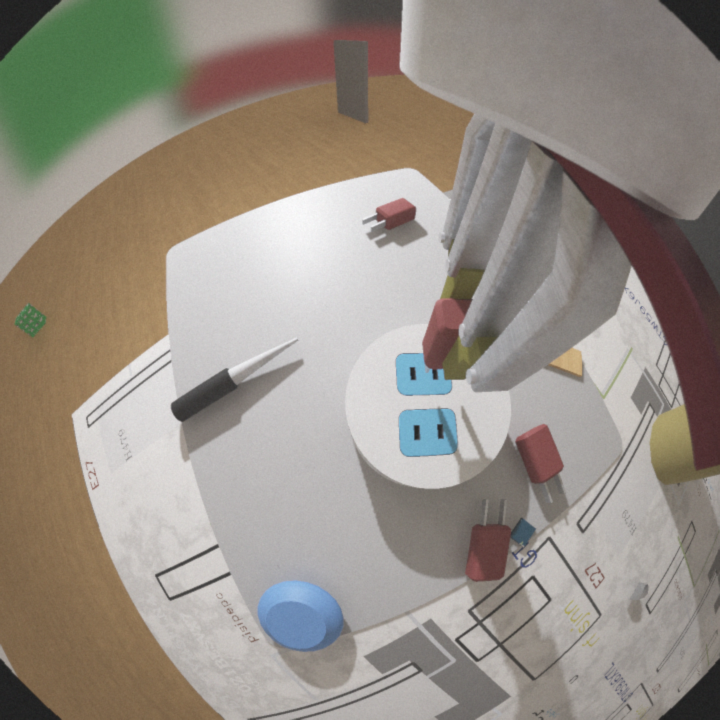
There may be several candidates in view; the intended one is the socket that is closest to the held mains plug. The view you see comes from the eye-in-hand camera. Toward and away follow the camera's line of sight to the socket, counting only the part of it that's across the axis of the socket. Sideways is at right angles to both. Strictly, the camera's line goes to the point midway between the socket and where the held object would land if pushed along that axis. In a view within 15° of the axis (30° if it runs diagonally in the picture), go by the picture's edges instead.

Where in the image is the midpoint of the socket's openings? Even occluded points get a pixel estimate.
(424, 373)
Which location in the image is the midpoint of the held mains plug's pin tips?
(437, 367)
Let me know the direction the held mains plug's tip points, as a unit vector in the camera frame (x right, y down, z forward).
[0.03, 0.41, 0.91]
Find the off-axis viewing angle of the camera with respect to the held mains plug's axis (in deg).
26 degrees
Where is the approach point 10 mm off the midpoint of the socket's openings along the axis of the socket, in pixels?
(427, 366)
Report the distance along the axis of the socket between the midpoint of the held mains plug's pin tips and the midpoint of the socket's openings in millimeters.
11.1 mm
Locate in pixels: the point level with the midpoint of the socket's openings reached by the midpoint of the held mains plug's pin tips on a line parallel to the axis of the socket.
(433, 374)
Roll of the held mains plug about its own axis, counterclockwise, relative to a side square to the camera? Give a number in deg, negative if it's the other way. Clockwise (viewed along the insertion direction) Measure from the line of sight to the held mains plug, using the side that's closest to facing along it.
33
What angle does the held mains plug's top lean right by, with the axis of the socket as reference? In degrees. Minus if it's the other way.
-1
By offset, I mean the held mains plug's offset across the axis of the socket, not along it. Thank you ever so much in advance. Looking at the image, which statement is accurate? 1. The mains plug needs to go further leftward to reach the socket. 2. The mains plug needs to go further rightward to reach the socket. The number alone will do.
1
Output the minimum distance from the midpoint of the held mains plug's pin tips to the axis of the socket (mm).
5.3 mm
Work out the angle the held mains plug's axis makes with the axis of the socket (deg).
1 degree
